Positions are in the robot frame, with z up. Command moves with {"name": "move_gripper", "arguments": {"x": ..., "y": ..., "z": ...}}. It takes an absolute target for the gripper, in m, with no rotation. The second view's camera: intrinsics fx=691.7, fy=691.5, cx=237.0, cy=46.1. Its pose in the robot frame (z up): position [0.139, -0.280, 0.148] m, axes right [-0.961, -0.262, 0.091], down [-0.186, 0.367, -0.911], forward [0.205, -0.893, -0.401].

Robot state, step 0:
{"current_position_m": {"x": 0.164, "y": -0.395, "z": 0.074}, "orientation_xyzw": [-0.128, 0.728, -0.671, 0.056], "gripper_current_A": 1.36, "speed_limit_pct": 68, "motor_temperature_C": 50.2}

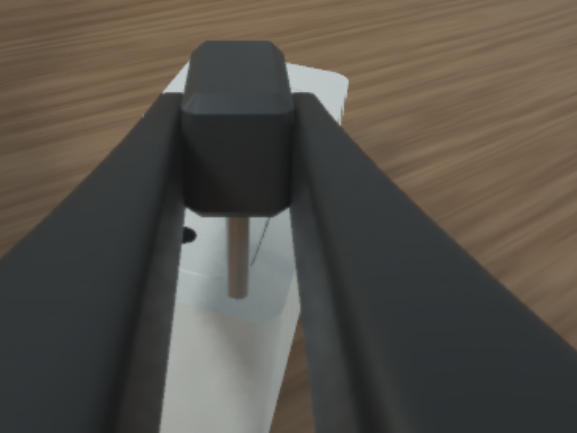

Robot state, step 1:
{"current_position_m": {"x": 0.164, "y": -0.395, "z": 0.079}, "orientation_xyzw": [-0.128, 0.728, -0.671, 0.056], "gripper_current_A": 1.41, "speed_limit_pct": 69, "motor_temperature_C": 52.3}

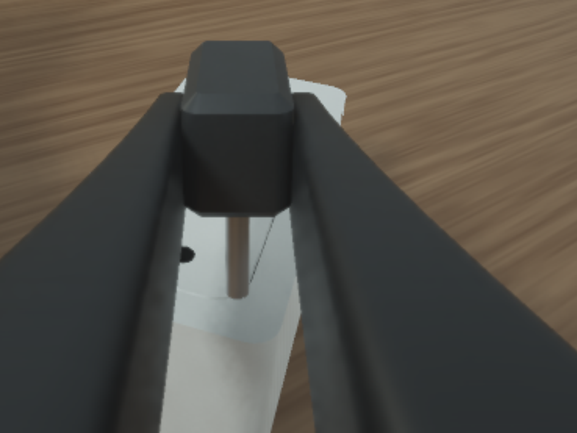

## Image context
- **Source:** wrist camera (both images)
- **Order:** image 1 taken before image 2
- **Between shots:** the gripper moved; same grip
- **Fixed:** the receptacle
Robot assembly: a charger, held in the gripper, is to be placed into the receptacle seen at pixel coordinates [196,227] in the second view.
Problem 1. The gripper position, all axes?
{"x": 0.164, "y": -0.395, "z": 0.079}
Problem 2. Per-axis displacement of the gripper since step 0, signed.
{"x": 0.000, "y": 0.000, "z": 0.005}
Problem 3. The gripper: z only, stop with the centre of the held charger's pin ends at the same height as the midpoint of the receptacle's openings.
{"name": "move_gripper", "arguments": {"x": 0.164, "y": -0.395, "z": 0.071}}
